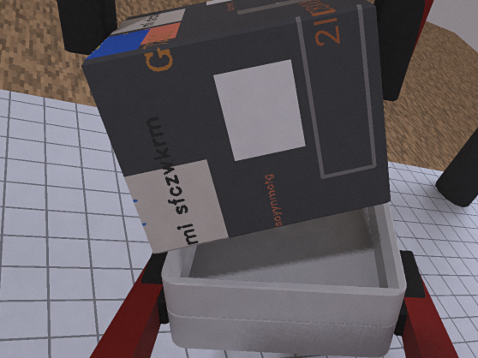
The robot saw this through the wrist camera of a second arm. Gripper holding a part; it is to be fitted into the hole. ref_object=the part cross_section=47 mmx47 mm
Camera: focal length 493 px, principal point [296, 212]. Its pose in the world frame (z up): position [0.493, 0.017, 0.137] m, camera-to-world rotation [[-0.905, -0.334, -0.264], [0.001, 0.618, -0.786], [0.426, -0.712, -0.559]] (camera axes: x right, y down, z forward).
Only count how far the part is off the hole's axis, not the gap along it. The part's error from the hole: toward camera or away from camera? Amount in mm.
Toward camera, 6.8 mm.

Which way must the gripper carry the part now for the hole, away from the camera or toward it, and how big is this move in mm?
Away from the camera, 6.8 mm.
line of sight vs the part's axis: 64°

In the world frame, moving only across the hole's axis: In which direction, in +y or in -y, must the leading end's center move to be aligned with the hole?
-y

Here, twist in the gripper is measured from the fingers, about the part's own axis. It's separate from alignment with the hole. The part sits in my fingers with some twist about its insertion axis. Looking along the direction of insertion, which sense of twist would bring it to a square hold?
Clockwise

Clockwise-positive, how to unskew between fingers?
+9°

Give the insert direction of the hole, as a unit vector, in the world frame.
[-0.38, 0.00, -0.93]
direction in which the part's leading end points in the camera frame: [0.16, 0.85, 0.51]
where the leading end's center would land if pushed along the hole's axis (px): [262, 227]
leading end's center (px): [263, 178]

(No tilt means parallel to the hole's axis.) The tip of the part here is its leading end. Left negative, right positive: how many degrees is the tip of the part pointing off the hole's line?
12°

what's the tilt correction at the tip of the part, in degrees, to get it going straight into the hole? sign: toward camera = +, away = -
-8°
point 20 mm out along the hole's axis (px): [291, 146]

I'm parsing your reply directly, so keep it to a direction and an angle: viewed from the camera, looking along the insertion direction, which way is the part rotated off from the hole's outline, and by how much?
counterclockwise 10°

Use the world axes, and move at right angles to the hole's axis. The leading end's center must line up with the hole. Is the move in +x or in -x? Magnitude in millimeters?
-x, 6.0 mm
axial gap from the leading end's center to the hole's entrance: 15.0 mm
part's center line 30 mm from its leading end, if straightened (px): [265, 52]
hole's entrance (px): [288, 211]

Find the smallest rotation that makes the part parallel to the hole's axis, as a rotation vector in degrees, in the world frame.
[-7, -12, 3]
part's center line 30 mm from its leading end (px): [234, 49]
